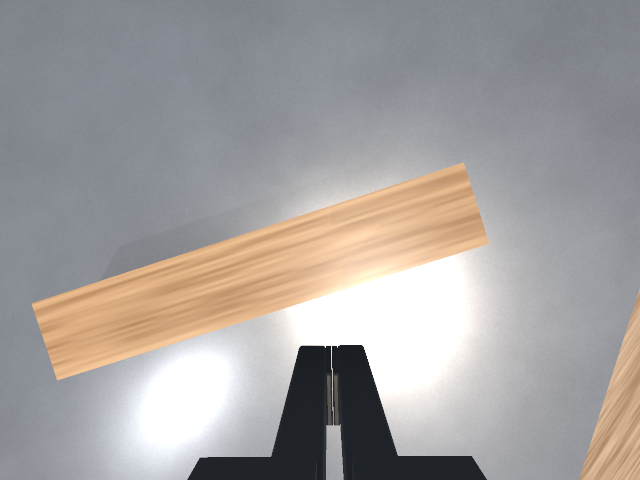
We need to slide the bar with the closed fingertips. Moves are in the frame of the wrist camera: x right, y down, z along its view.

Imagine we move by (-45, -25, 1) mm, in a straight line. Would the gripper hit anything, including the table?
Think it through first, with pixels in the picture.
Path of the gripper's tip: (331, 366) to (216, 300)
Height above the table: 4 mm to 4 mm
After 28 mm, a finger hits the bar at (218, 328).
Answer: Yes.

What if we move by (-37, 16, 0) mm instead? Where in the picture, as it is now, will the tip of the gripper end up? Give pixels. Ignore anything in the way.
(235, 406)

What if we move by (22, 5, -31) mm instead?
(414, 427)

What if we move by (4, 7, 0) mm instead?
(342, 384)

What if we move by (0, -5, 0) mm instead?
(331, 353)
